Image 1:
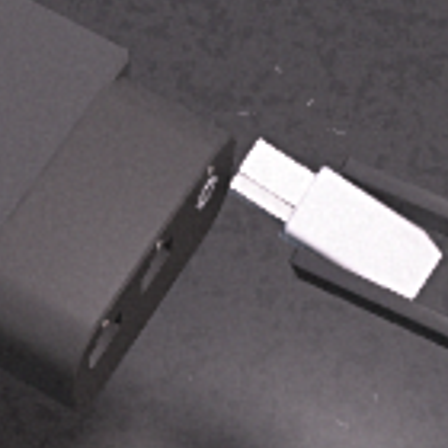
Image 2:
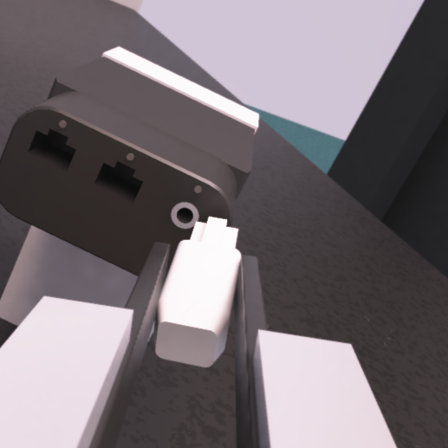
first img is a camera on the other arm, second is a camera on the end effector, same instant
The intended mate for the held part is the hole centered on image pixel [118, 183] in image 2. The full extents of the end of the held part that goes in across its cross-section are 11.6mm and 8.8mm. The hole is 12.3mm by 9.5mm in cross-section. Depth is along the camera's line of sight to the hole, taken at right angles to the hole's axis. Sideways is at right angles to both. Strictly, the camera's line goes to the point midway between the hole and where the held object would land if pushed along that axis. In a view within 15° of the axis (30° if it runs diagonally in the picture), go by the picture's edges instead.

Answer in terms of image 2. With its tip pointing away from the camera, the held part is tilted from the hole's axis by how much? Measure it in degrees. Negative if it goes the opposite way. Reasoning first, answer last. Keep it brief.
If it were straight, the held part would be seen about 21° from end-on
It's seen about 31° from end-on
Its tail end leans 31 - 21 = 10° farther from the camera, so its tip points closer to the camera
Final answer: -10
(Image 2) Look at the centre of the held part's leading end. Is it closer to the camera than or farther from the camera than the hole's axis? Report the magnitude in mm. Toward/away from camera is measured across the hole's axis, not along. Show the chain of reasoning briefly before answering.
Image 2: tip at (215, 235), hole at (118, 183)
Image 1: tip at (243, 165), hole at (156, 265)
Let g be the gap along the axis, d the offset away from image 2's camera, and s the offset to the right in image 2
s ≈ 30.7 mm
In image 2 it looks -4.7 mm out along the axis: 0.35 g + 0.91 d - 0.22 s = -4.7
In image 1 it looks 6.3 mm out along the axis: 0.97 g + 0.21 d + 0.09 s = 6.3
Solving: g = 3.4 mm, d = 0.9 mm
Final answer: 0.9 mm farther
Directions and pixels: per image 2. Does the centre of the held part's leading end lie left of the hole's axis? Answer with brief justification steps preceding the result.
Tip at (215, 235), hole at (118, 183)
Gap along the axis ≈ 3.5 mm
Pushed straight in, it lands at (216, 230)
Its miss has a component of 109.2 px right
Scale that way ≈ 3.56 px/mm
Offset = 109.2 / 3.56 = 30.7 mm
Final answer: No
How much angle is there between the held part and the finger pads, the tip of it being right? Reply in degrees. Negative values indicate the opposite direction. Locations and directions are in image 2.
4
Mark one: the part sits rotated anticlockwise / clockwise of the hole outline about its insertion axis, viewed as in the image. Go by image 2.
anticlockwise
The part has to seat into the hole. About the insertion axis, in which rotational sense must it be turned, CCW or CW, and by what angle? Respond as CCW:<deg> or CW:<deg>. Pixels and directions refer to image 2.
CW:18
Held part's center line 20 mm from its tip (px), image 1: (318, 214)
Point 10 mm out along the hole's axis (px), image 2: (110, 194)
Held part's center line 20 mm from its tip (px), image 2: (204, 275)
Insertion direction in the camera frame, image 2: [0.13, -0.27, 0.95]
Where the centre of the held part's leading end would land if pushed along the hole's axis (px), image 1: (229, 158)
